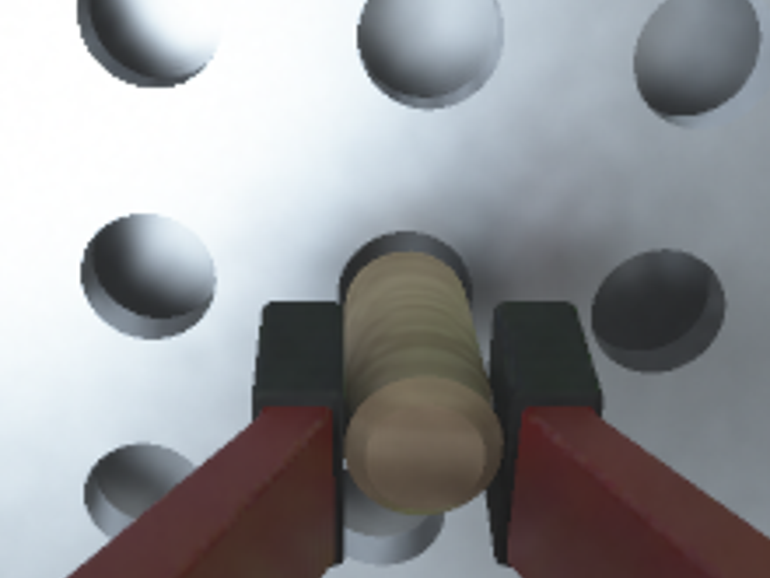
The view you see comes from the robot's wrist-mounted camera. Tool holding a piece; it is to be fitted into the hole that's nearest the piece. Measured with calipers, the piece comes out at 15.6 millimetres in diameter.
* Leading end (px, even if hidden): [405, 302]
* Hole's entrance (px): [404, 295]
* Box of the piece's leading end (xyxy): [360, 260, 449, 343]
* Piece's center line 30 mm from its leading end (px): [419, 412]
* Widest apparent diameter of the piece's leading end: 89 px
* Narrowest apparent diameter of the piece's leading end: 82 px
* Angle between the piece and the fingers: 12°
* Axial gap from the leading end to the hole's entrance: 0 mm
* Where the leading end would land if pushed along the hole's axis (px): [405, 302]
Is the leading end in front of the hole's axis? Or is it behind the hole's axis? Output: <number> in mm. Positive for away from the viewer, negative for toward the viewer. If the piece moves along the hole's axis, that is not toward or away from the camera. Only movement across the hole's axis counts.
+1
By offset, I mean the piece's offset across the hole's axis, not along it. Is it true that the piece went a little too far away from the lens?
Yes
